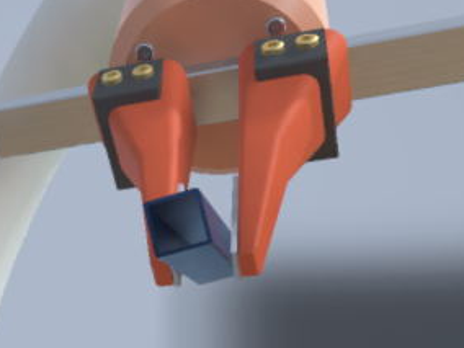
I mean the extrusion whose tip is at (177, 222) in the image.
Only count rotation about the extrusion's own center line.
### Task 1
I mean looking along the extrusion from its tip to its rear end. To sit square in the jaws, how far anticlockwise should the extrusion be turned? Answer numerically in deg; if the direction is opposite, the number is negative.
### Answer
-8
